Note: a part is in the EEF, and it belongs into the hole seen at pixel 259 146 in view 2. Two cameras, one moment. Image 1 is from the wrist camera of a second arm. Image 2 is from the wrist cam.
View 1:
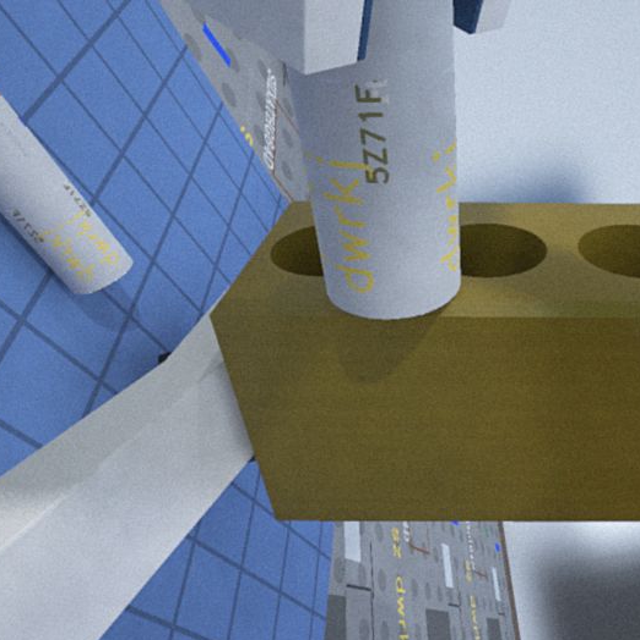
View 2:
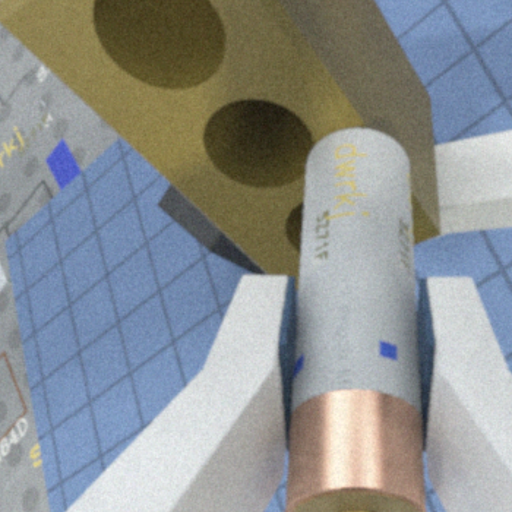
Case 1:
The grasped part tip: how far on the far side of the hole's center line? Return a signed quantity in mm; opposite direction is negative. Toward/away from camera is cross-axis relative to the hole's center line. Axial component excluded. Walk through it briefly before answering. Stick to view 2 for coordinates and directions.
View 2: tip at [358, 169], hole at [259, 146]
View 1: tip at [394, 285], hole at [486, 248]
Let g be the gap along the axis, d the offset away from view 2's camera, and s the offset to the right in view 2
s ≈ 17.4 mm
In view 2 it looks 0.9 mm out along the axis: 0.65 g + 0.75 d - 0.08 s = 0.9
In view 1 it looks -12.8 mm across the axis (right is positive): -0.8 d - 0.6 s = -12.8
Solving: g = 0.1 mm, d = 3.0 mm
Answer: +3.0
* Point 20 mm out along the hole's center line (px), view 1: [486, 115]
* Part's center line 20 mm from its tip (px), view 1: [379, 140]
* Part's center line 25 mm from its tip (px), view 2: [357, 278]
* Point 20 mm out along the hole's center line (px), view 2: [249, 232]
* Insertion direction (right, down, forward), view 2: [0.00, -0.85, 0.53]
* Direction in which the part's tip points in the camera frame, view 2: [0.00, -0.85, 0.53]
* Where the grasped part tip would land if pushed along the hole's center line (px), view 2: [358, 168]
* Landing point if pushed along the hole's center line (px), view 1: [395, 286]
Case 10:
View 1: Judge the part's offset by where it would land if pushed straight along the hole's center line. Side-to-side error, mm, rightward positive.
-13.7 mm
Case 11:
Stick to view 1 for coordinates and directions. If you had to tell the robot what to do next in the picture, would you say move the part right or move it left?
I'd say move it right.
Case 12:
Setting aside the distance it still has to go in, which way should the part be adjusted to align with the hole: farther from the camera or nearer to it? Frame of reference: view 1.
Farther
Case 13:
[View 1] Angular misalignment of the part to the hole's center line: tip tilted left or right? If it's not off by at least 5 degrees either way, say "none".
none
